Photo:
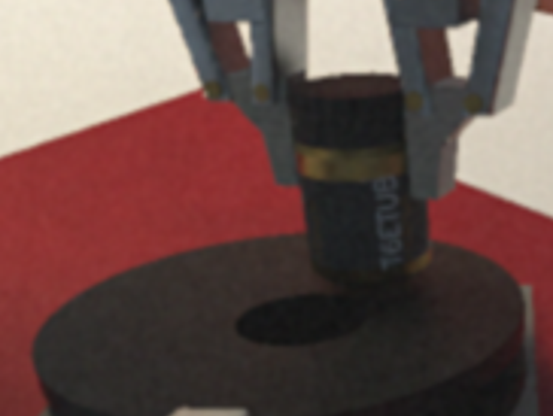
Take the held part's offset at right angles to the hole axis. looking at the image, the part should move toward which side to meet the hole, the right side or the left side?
the left side
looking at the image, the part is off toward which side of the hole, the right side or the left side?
the right side
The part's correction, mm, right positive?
-20.0 mm
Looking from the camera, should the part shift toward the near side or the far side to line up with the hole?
Near side
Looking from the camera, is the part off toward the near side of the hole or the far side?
Far side
